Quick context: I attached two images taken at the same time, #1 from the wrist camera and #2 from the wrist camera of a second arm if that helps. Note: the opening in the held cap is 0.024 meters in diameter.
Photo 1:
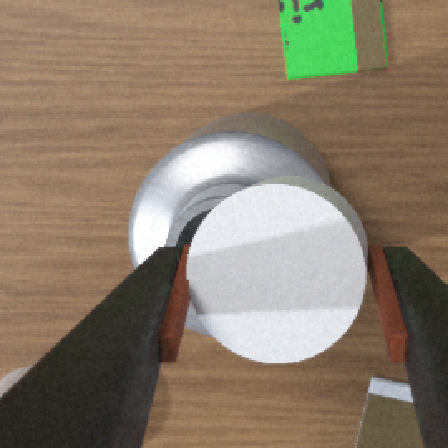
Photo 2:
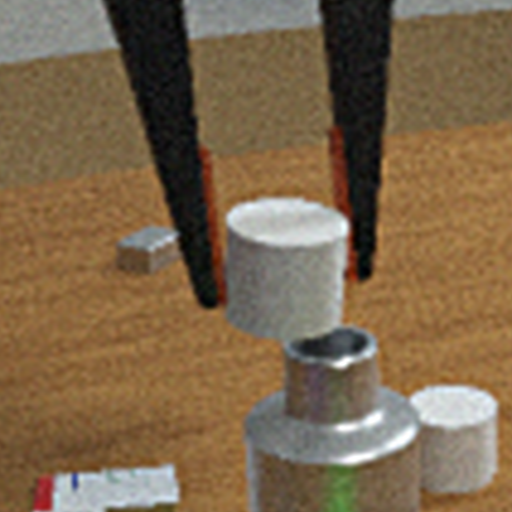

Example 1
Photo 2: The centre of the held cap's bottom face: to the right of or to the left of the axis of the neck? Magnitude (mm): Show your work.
Leading end at [282, 314], neck at [329, 342]
Gap along the axis ≈ 10.3 mm
Pushed straight on, it lands at [284, 356]
Its miss has a component of 45.6 px left
Scale that way ≈ 4.31 px/mm
Offset = 45.6 / 4.31 = 10.6 mm
Answer: left, 10.6 mm
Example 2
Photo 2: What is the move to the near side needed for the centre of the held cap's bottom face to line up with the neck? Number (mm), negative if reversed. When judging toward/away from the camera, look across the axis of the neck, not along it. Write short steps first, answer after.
Photo 2: leading end at [282, 314], neck at [329, 342]
Photo 1: leading end at [290, 253], neck at [225, 257]
Let g be the gap along the axis, d the offset away from photo 2's camera, and s the offset to the right in photo 2
s ≈ -10.6 mm
In photo 2 it looks 6.8 mm out along the axis: 0.91 g + 0.41 d + 0.01 s = 6.8
In photo 1 it looks -4.5 mm out along the axis: 0.22 g + 0.97 d + 0.07 s = -4.5
Solving: g = 10.4 mm, d = -6.2 mm
Answer: -6.2
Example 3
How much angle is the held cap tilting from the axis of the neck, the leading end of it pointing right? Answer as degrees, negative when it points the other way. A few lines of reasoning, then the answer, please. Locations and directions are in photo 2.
Leading end at [282, 314]
20 mm back along its center line: [286, 233]
If it were straight, that would be at [277, 231]
The difference has a component of 8.9 px right
At about 4.53 px/mm, that's 8.9 / 4.53 = 2.0 mm
Its tail end leans asin(2.0 / 20) = 6° that way, so its leading end points left
Answer: -6
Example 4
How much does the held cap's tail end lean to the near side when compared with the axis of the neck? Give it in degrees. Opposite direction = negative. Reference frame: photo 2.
+3
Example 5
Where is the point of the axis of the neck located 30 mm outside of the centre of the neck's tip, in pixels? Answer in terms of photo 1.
[209, 298]
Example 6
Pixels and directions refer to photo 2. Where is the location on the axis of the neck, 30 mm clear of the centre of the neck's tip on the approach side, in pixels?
[324, 221]
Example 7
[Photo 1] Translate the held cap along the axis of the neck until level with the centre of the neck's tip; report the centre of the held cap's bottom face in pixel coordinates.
[291, 241]
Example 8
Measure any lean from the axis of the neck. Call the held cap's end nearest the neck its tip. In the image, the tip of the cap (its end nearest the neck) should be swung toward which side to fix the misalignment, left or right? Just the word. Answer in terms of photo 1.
left
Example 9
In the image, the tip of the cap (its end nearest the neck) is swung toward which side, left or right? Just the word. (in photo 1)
right
